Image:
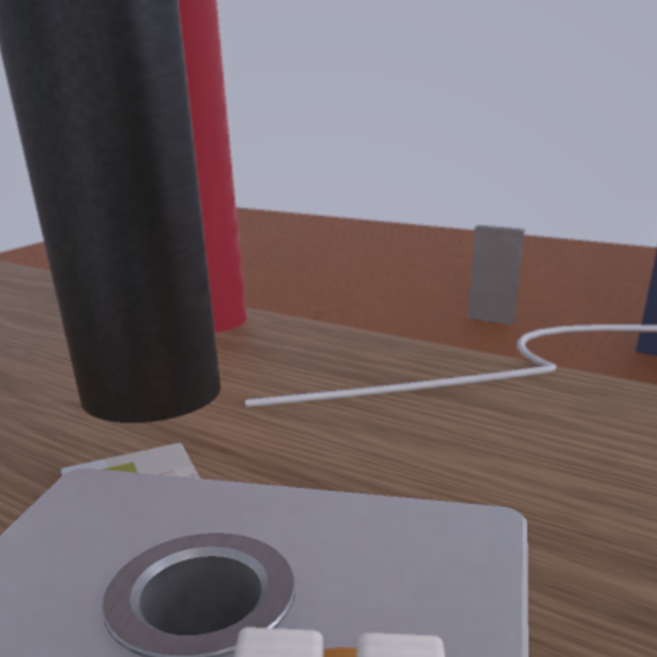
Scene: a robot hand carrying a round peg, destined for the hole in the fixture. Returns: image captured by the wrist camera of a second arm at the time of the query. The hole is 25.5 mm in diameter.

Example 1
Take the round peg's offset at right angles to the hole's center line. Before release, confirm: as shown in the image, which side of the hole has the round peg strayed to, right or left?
Left
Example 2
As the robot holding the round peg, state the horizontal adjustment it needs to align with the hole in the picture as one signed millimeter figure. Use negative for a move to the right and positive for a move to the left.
-2.6 mm
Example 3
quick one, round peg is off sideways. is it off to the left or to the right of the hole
to the left
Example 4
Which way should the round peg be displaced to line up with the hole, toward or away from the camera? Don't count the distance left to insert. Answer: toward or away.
toward
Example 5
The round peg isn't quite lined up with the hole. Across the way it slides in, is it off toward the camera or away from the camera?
away
